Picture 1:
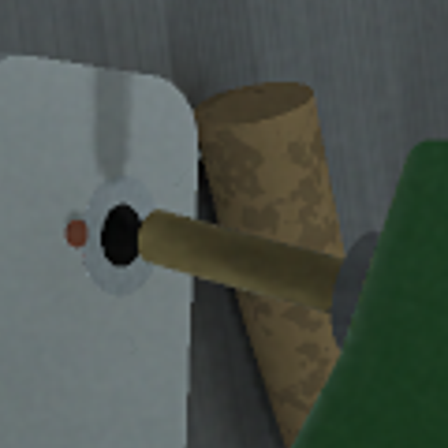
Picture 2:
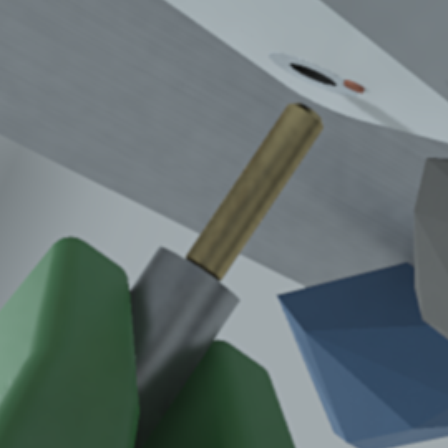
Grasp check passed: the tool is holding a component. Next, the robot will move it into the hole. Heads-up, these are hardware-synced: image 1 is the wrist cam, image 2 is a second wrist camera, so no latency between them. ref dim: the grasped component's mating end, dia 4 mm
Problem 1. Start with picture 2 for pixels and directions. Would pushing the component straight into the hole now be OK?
No. Tilt the component's tail end 10° to the right and 2° away from the viewer, pivoting on its tip. Shift the component 1.0 mm to the left. Then guide it straight in.
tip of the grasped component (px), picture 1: x=147, y=234
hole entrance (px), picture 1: x=121, y=235
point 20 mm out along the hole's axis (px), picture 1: x=347, y=258
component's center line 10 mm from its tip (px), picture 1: x=264, y=266
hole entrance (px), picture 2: x=313, y=74
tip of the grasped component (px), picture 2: x=309, y=111
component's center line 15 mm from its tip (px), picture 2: x=218, y=246
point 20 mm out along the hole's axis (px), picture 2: x=225, y=273
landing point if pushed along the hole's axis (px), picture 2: x=323, y=78
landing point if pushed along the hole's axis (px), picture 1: x=112, y=230

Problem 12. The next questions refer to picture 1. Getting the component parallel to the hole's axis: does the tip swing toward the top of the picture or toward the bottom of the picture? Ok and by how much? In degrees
8° down
